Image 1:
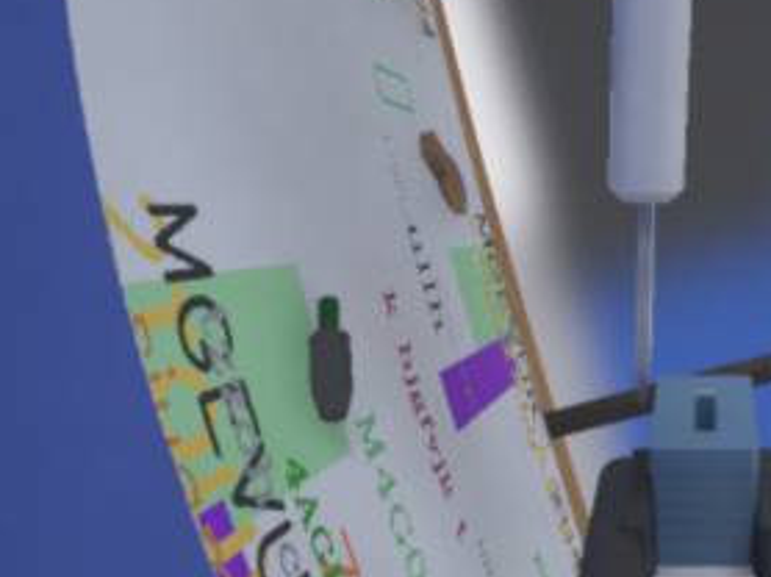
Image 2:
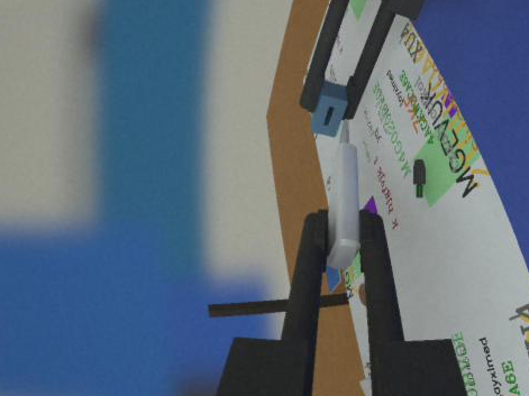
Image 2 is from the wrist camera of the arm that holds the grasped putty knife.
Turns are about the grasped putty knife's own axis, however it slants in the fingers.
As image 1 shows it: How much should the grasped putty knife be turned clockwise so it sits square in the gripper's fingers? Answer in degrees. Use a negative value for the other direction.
-17
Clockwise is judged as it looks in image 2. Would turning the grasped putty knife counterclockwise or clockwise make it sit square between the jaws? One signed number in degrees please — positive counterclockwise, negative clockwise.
17
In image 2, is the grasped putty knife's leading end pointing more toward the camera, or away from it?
away
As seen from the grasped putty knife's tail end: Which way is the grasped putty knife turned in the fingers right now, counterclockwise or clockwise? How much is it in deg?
clockwise, 17 deg
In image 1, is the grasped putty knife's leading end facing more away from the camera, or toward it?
away
